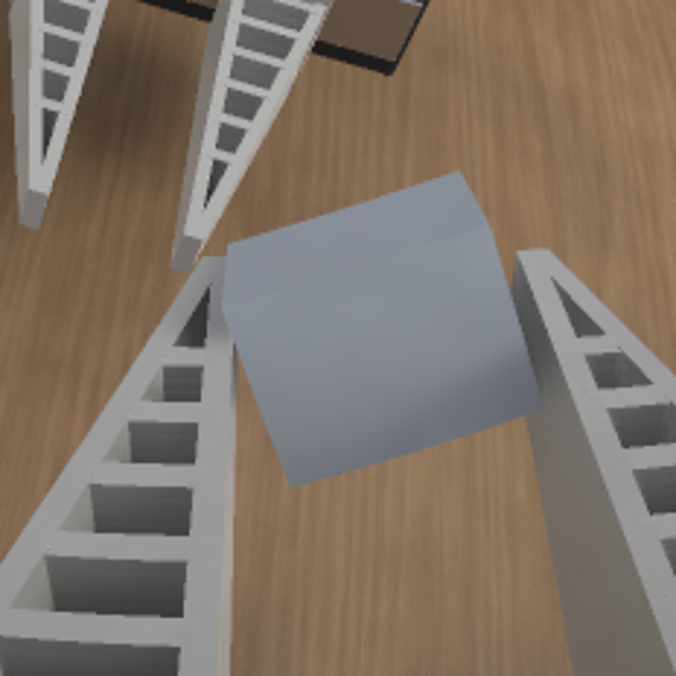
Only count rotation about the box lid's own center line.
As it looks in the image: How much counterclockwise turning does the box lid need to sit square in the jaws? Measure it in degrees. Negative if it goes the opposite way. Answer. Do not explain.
-18
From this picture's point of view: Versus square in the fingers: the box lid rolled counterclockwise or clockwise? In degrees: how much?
counterclockwise, 18°
